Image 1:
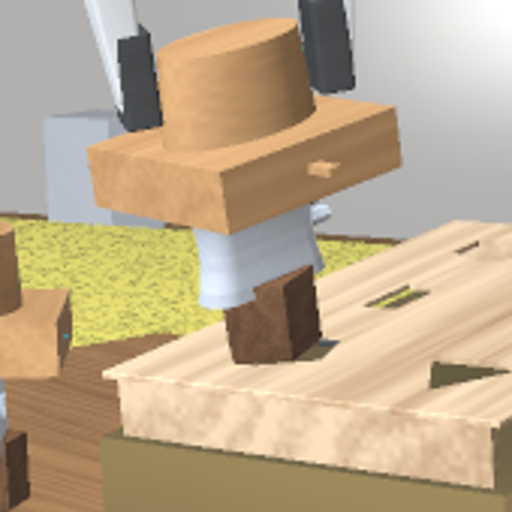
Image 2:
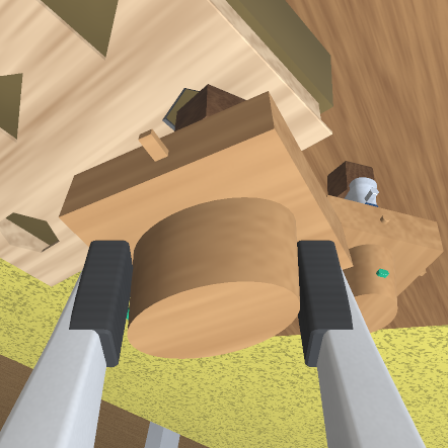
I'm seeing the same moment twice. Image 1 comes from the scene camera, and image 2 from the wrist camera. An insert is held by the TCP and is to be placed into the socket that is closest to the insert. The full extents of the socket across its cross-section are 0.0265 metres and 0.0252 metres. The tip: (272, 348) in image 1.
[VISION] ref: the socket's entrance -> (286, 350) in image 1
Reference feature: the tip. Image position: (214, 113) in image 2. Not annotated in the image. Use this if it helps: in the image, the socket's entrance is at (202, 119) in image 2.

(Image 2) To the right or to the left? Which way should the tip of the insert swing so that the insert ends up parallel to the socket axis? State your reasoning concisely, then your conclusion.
Tip at (214, 113)
50 mm back along its center line: (212, 217)
If it were straight, that would be at (200, 224)
The difference has a component of 11.0 px to the right
At about 3.64 px/mm, that's 11.0 / 3.64 = 3.0 mm
Its rear end leans asin(3.0 / 50) = 3° that way, so its tip points to the left
=> Right

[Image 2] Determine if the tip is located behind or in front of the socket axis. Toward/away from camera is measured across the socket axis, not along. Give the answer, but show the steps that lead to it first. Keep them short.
Image 2: tip at (214, 113), socket at (202, 119)
Image 1: tip at (272, 348), socket at (286, 350)
Let g be the gap along the axis, d the offset away from image 2's camera, and s the offset to the right in image 2
s ≈ 4.1 mm
In image 2 it looks -2.6 mm out along the axis: 0.63 g + 0.77 d - 0.01 s = -2.6
In image 1 it looks 0.7 mm out along the axis: 0.96 g + 0.27 d - 0.02 s = 0.7
Solving: g = 2.3 mm, d = -5.2 mm
=> In front

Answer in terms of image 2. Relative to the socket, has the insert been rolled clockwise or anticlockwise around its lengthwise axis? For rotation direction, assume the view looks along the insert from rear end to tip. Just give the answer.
Clockwise

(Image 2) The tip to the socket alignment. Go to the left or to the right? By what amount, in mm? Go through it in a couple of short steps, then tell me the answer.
Tip at (214, 113), socket at (202, 119)
Gap along the axis ≈ 2.3 mm
Pushed straight in, it lands at (214, 109)
Its miss has a component of 11.3 px to the right
Scale that way ≈ 2.73 px/mm
Offset = 11.3 / 2.73 = 4.1 mm
=> Left, 4.1 mm

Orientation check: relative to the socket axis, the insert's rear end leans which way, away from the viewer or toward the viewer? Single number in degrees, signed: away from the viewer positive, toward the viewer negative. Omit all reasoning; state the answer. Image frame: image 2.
-4

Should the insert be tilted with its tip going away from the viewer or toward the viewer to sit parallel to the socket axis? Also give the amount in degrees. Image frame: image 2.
Toward, 4°
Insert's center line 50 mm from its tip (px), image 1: (245, 161)
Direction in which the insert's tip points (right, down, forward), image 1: [0.13, 0.89, 0.43]
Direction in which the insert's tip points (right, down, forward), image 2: [0.00, -0.57, 0.82]
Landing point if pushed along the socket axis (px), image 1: (272, 356)

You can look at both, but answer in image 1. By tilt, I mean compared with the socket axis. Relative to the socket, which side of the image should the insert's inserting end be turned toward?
Left

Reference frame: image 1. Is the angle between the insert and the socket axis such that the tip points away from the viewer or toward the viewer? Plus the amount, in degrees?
Away, 4°
